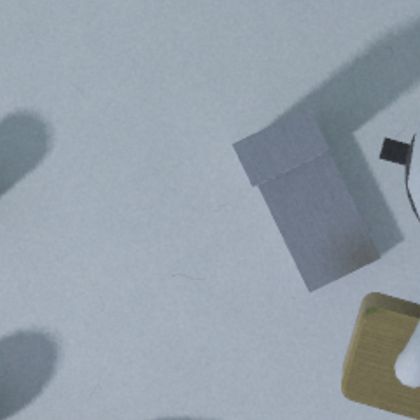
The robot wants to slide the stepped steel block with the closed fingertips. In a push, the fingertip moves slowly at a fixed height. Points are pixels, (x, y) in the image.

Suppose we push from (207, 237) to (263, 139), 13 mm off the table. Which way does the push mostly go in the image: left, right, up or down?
up

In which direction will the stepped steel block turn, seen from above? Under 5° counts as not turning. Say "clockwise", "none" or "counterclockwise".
clockwise
